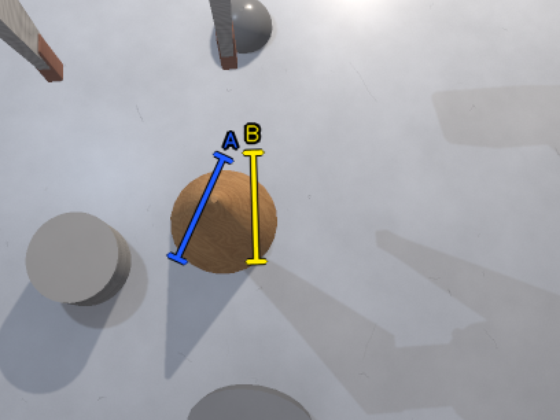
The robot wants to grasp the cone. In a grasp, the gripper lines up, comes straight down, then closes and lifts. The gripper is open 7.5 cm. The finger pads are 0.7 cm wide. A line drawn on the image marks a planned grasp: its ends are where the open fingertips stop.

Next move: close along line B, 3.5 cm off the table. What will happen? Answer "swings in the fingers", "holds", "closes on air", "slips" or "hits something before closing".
closes on air
